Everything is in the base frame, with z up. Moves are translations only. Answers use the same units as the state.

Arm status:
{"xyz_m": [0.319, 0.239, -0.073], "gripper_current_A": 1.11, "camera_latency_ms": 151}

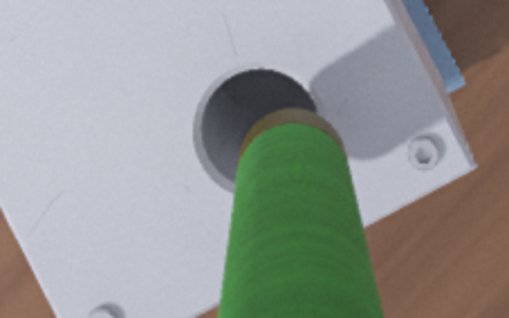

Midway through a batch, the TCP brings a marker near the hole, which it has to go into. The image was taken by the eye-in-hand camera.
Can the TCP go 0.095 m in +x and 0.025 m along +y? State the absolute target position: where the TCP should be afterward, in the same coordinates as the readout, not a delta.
[0.414, 0.264, -0.073]

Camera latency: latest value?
151 ms
